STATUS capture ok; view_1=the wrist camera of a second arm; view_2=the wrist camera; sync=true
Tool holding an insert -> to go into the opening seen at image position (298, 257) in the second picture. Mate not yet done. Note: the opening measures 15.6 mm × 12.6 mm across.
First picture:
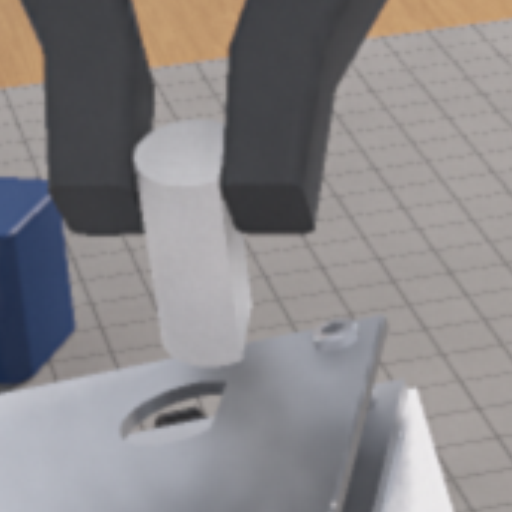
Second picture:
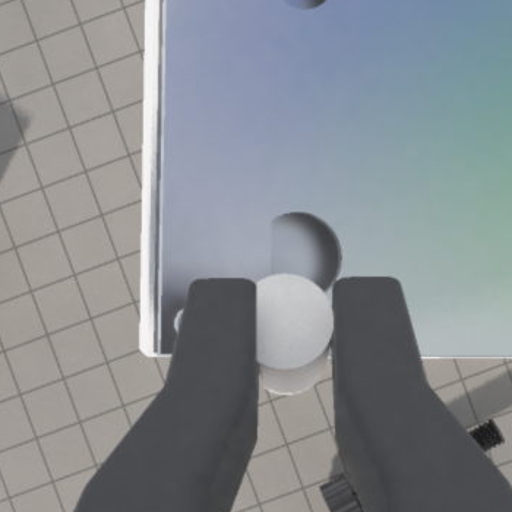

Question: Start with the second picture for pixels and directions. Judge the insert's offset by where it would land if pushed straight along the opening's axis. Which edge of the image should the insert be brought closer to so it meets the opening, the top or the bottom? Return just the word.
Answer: top
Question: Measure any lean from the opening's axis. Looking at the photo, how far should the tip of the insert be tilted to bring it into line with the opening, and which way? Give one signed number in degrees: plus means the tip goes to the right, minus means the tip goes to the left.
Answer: -12.9°
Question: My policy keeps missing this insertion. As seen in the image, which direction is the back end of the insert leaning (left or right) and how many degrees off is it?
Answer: Left, 12.9 degrees
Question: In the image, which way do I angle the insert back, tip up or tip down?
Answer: Tip up
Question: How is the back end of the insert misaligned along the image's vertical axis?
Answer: Tilted up
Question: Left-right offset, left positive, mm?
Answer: 3 mm
